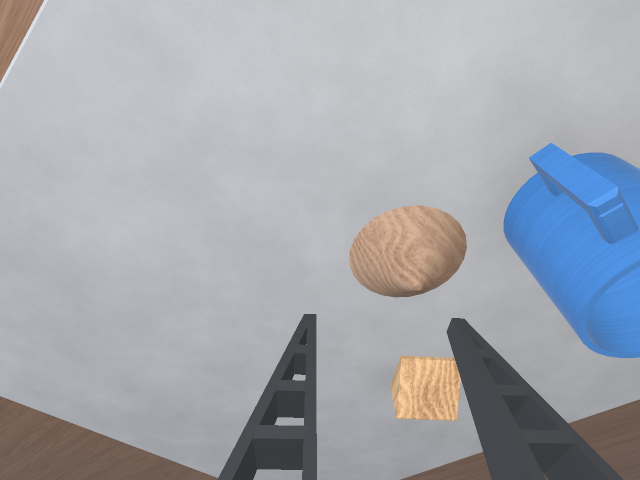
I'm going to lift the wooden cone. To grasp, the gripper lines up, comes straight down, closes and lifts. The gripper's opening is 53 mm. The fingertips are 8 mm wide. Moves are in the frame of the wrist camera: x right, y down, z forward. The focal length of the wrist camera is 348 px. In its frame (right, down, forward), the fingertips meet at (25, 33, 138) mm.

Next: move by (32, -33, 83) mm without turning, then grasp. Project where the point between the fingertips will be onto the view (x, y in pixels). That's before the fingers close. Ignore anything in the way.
(410, 239)

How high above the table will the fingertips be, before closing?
15 mm

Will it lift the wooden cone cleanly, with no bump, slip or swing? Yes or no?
No

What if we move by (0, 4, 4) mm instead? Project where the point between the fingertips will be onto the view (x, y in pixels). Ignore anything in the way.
(381, 330)

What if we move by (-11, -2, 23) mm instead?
(350, 307)

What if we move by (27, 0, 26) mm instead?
(430, 310)

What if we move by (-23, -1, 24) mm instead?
(323, 309)

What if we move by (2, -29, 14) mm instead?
(380, 248)

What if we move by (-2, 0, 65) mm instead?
(359, 296)

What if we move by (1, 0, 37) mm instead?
(371, 305)
